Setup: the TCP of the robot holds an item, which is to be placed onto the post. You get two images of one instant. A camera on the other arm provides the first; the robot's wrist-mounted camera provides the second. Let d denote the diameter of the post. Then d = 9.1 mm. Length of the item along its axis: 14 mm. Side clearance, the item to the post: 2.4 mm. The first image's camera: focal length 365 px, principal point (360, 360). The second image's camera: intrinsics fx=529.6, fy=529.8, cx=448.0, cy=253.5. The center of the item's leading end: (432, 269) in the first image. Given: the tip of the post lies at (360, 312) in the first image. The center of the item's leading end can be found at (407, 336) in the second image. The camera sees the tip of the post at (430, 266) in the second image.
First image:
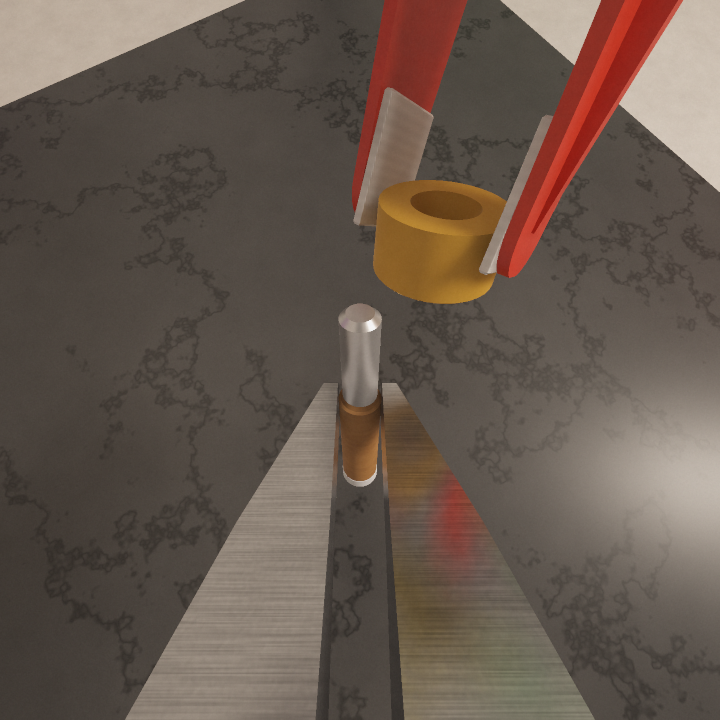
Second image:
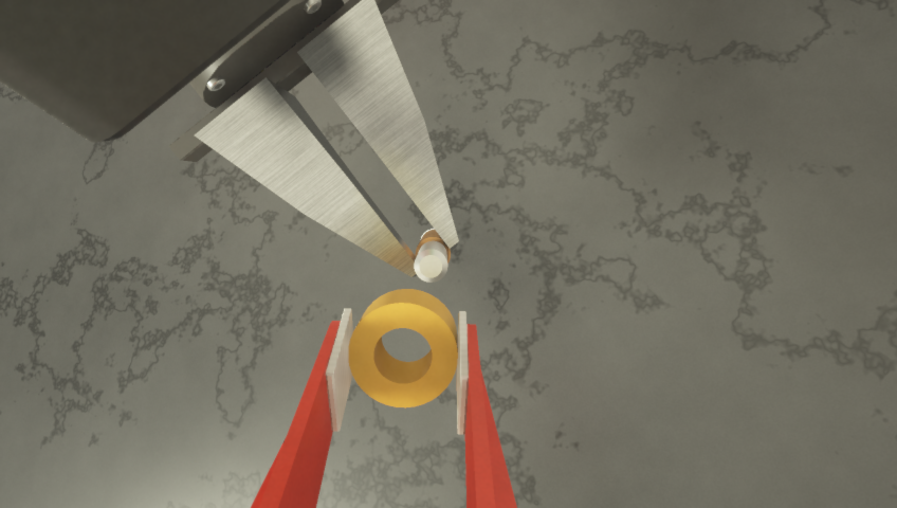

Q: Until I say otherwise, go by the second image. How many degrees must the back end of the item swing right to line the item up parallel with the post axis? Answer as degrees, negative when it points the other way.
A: 0.9
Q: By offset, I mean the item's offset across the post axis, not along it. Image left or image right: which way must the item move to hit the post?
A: Image right
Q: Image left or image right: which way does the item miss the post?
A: Image left
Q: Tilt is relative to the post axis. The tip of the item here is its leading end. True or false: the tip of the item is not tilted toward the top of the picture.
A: False
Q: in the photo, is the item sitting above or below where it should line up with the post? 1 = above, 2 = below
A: 2
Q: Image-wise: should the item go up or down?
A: Up
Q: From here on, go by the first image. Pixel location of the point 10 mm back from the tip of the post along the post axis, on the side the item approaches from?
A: (360, 271)
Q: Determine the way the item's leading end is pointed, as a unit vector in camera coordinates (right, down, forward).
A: [-0.05, 0.71, 0.70]
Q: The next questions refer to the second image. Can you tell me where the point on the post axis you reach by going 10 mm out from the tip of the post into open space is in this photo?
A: (429, 271)
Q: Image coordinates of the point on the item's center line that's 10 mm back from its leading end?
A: (404, 350)
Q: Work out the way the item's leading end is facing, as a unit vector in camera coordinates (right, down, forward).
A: [0.01, -0.17, 0.99]
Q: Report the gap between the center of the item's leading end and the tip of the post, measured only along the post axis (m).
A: 0.003 m
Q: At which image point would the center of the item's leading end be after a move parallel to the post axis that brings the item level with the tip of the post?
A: (408, 333)
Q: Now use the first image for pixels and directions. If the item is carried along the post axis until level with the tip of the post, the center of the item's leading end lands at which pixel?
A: (430, 282)
